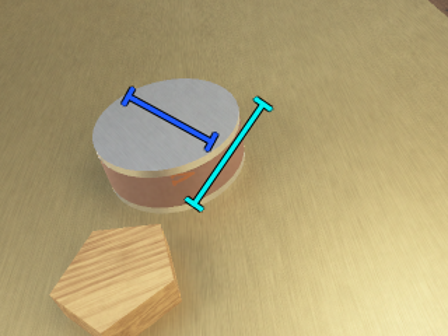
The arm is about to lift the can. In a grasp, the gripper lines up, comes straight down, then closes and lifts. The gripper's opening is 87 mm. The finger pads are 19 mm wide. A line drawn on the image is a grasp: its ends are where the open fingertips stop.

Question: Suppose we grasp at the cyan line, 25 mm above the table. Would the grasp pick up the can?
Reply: No
